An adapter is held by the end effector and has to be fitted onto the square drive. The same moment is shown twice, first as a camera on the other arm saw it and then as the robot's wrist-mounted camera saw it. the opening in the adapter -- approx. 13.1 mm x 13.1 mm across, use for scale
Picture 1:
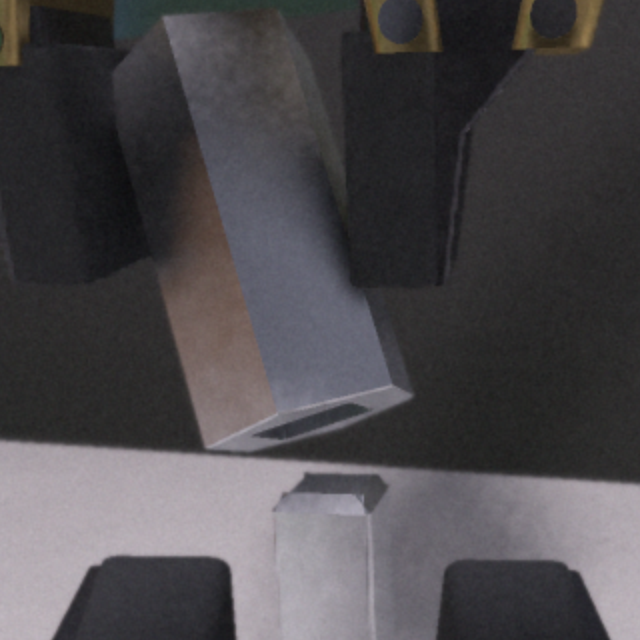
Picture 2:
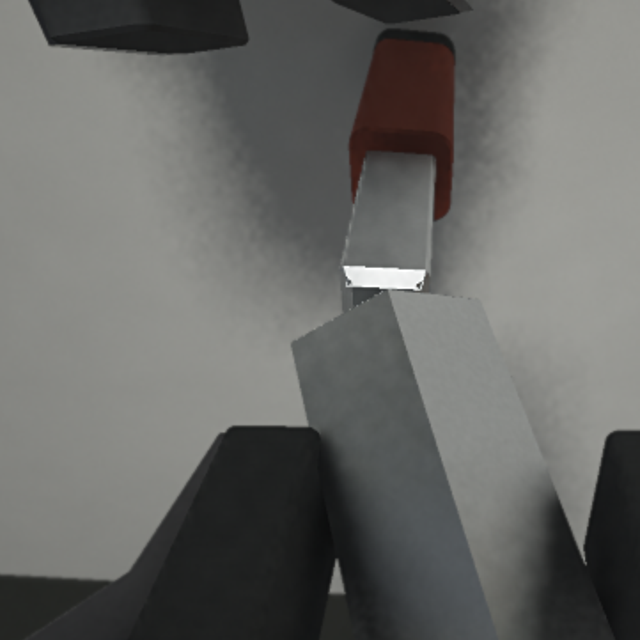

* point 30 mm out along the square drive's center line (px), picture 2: (360, 492)

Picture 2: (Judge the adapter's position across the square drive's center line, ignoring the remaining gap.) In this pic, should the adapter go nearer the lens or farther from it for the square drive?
Farther

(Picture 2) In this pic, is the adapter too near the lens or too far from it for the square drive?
Too near

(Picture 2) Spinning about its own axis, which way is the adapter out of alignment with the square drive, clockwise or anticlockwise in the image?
It's out anticlockwise.

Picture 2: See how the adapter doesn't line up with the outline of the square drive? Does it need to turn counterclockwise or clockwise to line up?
clockwise

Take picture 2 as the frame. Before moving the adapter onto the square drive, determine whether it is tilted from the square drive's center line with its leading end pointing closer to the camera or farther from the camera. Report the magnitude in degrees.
closer, 14°

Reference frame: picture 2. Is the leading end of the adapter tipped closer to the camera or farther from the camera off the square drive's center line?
closer
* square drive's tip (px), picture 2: (384, 311)
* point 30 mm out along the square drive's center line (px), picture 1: (320, 245)

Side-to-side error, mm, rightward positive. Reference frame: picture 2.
1 mm

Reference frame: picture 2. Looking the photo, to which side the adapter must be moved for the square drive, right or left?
Left
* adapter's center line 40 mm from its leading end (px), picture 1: (228, 131)
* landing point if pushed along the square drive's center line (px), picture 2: (394, 304)
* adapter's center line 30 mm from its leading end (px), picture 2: (458, 569)
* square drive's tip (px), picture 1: (332, 483)

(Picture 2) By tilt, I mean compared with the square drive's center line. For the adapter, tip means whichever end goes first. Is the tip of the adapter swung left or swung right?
It's swung left.

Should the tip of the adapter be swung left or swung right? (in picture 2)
It should be swung right.
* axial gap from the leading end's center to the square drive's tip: 8 mm
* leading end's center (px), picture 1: (314, 422)
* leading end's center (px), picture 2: (390, 345)
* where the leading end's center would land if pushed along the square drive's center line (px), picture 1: (317, 485)

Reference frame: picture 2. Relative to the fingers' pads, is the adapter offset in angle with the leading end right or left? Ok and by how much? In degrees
left, 19°

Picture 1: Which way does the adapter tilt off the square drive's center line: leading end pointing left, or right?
right
